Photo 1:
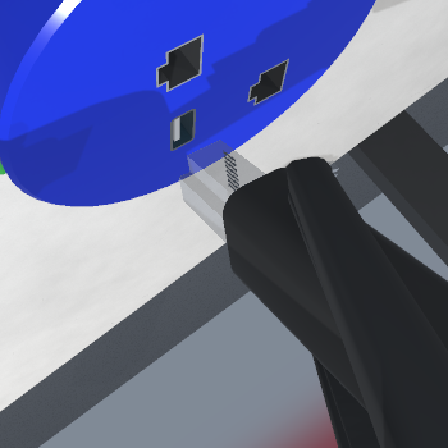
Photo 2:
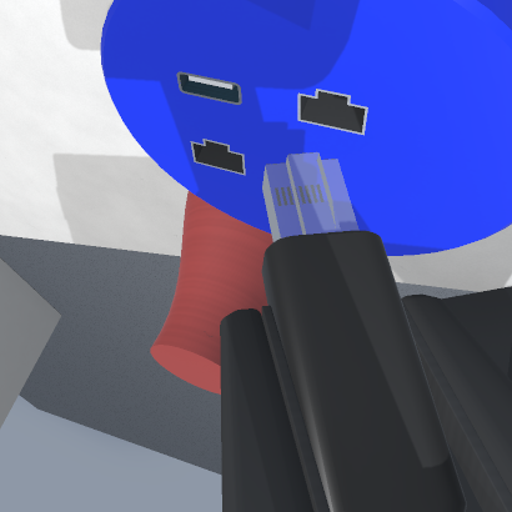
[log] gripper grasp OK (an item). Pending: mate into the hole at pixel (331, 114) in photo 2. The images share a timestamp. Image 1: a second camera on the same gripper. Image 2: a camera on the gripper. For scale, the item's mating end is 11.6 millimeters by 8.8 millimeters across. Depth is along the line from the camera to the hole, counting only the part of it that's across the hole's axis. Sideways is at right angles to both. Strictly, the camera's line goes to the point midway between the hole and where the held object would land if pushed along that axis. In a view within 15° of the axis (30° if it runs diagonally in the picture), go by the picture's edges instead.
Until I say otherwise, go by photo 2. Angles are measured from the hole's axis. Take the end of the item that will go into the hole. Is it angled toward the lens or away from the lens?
Away from the lens
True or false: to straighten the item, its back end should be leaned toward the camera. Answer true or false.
false
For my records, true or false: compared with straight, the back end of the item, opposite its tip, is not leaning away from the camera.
True
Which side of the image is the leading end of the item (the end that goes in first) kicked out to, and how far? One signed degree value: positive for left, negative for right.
27.6°
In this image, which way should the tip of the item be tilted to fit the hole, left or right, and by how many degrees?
Right, 27.6 degrees
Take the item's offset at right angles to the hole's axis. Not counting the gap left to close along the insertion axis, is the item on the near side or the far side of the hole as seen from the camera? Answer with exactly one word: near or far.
near
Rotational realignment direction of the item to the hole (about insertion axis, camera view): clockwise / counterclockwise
counterclockwise
